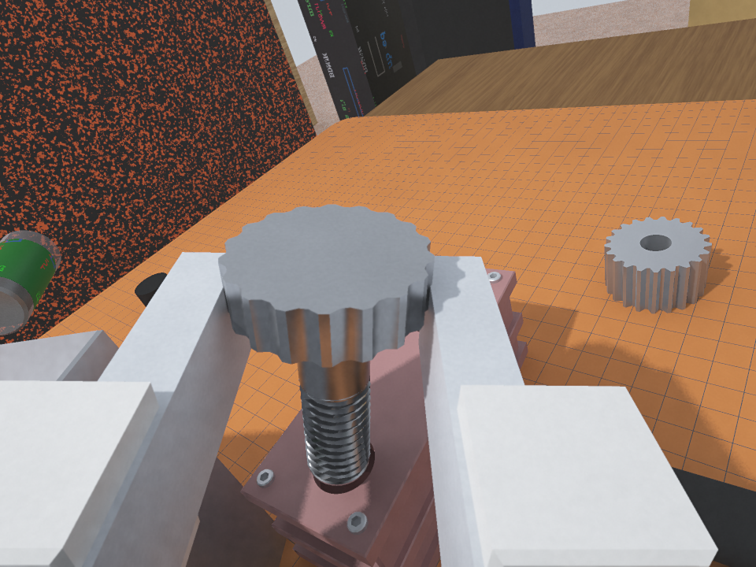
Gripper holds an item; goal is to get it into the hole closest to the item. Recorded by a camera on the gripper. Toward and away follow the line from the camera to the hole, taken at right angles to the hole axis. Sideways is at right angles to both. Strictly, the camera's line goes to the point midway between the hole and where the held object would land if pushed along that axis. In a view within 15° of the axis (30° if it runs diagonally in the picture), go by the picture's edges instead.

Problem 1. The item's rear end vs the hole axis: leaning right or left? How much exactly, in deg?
right, 17.1 degrees
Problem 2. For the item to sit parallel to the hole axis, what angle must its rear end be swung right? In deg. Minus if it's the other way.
-17.1
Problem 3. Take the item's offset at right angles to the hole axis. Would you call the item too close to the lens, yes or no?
Yes
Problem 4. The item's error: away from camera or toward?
Toward the camera.
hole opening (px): (343, 462)
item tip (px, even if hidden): (338, 459)
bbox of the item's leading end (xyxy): [310, 436, 367, 484]
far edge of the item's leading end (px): (327, 438)
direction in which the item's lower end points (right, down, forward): [-0.02, 0.82, 0.57]
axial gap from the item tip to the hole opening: 3.4 mm
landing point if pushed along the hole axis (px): (343, 466)
